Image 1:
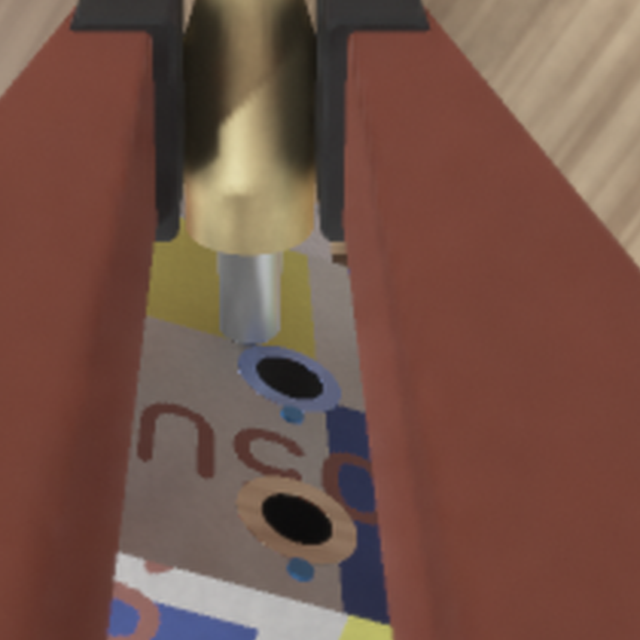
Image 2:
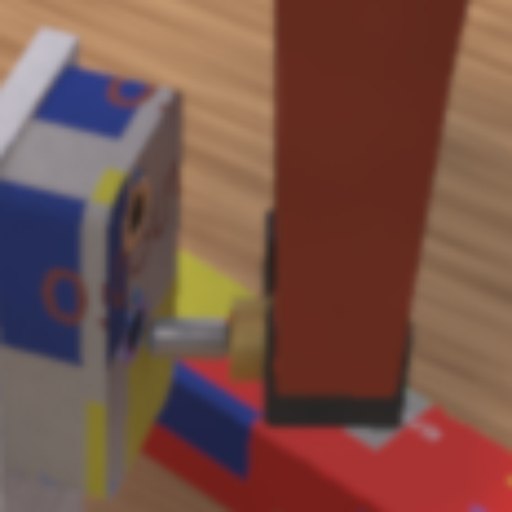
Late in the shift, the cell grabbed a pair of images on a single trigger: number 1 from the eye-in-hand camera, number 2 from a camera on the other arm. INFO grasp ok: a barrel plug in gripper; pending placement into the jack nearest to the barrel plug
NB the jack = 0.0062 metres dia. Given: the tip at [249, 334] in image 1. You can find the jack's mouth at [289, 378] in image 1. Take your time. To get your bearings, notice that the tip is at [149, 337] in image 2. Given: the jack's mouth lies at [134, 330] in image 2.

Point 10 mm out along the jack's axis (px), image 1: [327, 280]
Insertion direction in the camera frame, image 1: [-0.31, 0.90, 0.30]

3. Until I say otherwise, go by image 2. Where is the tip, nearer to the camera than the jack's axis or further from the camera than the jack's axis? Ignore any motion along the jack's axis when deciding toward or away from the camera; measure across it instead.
Further
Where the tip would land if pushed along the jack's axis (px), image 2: [144, 336]

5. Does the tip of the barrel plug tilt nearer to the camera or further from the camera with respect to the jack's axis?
Nearer

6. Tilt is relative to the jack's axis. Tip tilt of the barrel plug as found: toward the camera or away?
As found, the tip is tilted 13° toward the camera.
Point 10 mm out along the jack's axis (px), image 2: [205, 349]

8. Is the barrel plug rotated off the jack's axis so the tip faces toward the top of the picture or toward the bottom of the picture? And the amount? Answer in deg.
Down, 13°

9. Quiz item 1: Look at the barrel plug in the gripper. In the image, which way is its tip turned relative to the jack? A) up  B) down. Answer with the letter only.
B
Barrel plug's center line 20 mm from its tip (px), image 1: [249, 128]
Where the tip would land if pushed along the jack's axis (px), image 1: [247, 341]
